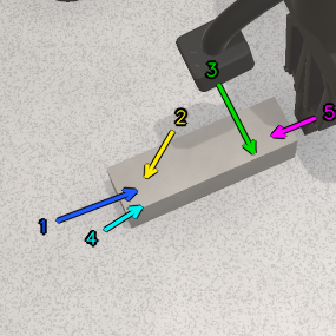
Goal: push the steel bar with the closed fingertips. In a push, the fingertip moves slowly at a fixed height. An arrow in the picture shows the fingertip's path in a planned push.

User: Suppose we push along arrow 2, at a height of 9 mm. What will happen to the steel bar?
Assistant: It slides, and turns counterclockwise by about 15° (seen from above).

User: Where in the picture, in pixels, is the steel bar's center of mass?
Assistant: [203, 162]

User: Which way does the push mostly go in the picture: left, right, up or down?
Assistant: down

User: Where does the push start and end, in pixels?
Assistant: From [172, 132] to [146, 176]
